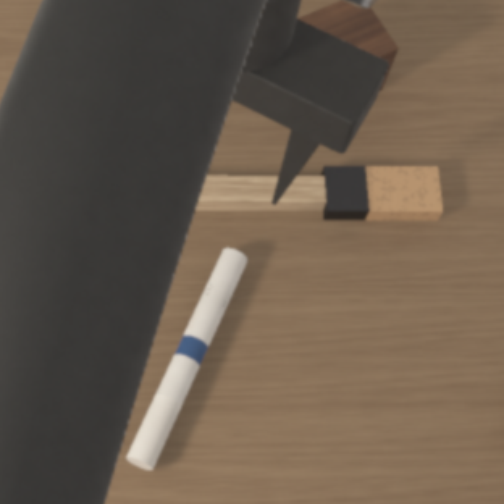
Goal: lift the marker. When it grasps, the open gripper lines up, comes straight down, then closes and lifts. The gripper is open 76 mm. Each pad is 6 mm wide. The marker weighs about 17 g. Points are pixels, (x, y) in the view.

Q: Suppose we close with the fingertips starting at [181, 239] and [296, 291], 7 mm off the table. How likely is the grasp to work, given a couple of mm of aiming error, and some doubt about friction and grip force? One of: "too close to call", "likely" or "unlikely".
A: likely
